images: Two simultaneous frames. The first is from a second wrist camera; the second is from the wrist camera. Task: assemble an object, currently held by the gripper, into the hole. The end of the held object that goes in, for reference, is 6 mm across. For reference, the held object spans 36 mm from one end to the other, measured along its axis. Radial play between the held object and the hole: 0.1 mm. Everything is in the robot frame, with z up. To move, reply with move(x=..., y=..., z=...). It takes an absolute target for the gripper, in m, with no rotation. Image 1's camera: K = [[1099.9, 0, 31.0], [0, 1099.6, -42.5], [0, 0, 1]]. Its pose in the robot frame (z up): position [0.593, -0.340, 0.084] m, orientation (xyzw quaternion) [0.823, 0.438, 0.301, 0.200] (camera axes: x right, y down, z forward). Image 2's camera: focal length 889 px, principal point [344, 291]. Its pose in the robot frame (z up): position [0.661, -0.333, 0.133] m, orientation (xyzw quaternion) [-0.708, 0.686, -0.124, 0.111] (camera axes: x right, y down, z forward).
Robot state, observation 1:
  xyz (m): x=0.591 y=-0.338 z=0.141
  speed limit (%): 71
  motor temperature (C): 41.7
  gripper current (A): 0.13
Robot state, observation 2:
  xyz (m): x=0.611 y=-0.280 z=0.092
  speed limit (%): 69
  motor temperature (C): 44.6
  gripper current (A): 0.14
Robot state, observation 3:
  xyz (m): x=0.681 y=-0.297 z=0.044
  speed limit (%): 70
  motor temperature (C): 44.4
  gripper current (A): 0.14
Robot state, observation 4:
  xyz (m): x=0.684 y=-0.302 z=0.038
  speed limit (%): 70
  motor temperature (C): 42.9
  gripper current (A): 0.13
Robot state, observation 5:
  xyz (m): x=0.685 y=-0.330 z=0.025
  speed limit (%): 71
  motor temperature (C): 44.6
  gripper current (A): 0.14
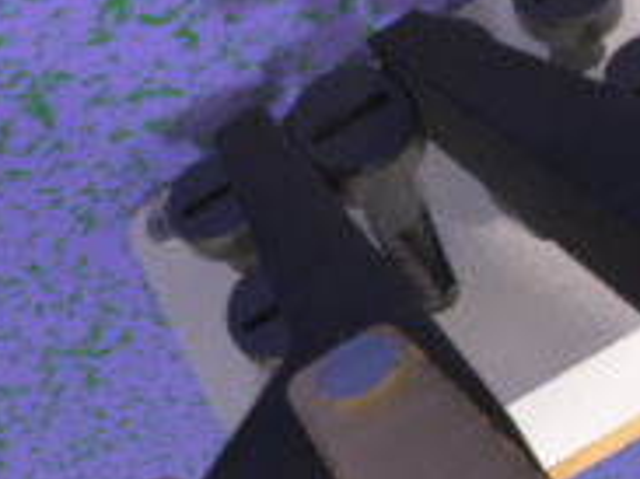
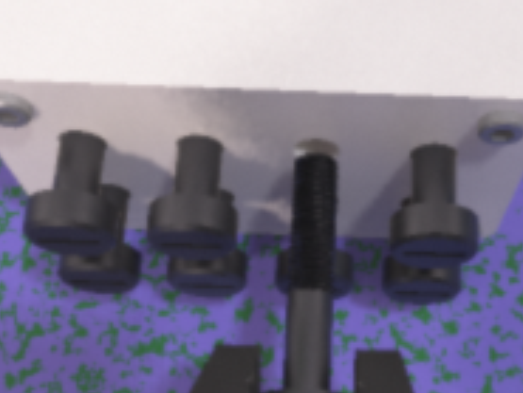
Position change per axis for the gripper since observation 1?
x=0.094 y=0.008 z=-0.116
